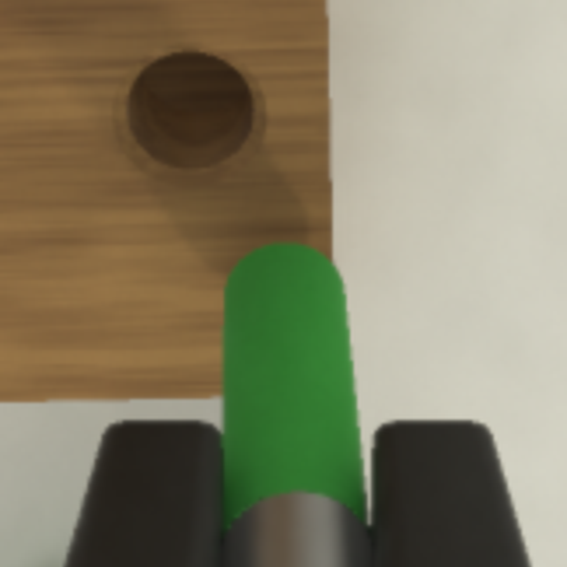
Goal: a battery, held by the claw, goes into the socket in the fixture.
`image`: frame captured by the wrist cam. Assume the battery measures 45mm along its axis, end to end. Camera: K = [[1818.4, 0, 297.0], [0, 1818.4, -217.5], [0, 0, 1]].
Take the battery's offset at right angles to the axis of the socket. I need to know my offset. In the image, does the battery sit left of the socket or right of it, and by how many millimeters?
Right of it, 9 mm
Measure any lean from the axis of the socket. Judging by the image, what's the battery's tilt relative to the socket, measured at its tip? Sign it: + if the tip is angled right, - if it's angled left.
-2°
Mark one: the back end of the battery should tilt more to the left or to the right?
left
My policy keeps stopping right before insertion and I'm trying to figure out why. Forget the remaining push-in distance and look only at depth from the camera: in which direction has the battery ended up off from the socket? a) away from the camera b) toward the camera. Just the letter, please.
a
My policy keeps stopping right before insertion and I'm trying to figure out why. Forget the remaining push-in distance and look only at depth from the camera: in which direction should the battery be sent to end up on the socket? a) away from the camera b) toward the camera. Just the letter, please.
b
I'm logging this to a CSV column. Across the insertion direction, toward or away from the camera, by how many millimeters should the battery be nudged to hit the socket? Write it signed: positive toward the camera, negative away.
15
